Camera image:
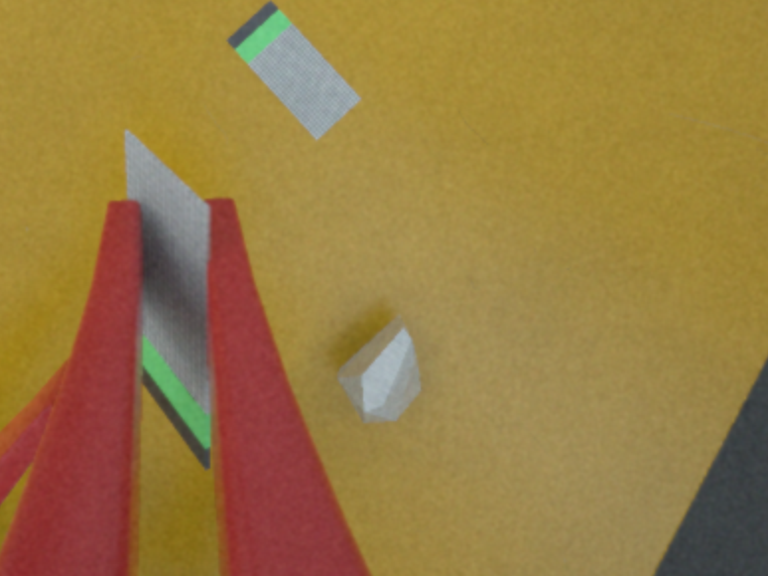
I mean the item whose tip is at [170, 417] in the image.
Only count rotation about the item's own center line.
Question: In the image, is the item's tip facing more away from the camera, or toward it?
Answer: away
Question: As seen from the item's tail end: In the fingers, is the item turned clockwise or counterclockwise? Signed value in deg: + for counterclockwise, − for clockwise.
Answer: +31.0
